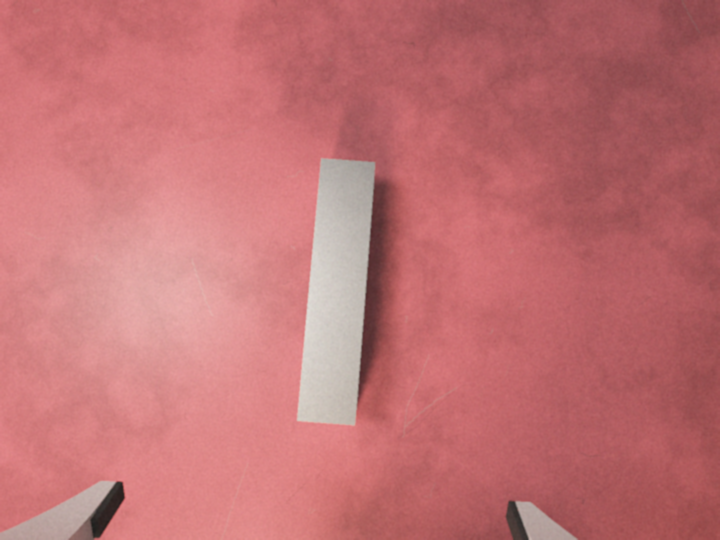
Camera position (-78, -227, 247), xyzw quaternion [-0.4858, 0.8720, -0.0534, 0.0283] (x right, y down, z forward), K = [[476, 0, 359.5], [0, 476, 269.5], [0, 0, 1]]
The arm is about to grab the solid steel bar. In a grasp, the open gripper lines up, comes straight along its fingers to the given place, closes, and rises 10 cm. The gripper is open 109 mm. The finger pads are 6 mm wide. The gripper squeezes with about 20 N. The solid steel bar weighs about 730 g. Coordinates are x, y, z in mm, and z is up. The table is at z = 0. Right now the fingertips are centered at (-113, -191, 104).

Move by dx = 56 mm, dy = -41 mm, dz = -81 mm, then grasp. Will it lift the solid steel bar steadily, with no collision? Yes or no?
Yes

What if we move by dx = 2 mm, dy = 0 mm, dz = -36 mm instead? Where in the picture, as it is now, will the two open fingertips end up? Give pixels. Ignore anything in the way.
(171, 450) and (472, 465)

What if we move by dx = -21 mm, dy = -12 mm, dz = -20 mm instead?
(218, 506) and (553, 523)
